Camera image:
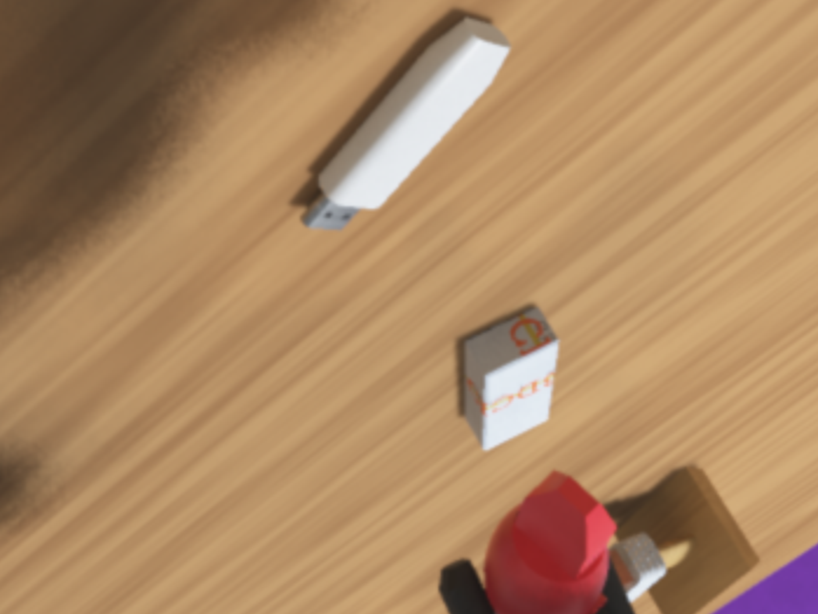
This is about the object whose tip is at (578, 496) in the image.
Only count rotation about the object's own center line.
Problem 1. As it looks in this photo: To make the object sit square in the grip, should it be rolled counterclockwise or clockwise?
clockwise
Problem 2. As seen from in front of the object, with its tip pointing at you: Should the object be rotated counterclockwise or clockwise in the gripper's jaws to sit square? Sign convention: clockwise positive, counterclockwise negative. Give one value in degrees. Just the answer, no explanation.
18
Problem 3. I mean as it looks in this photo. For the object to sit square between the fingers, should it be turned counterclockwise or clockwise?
clockwise
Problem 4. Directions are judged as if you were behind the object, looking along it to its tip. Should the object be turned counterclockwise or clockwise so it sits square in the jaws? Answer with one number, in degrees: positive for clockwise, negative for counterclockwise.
-18
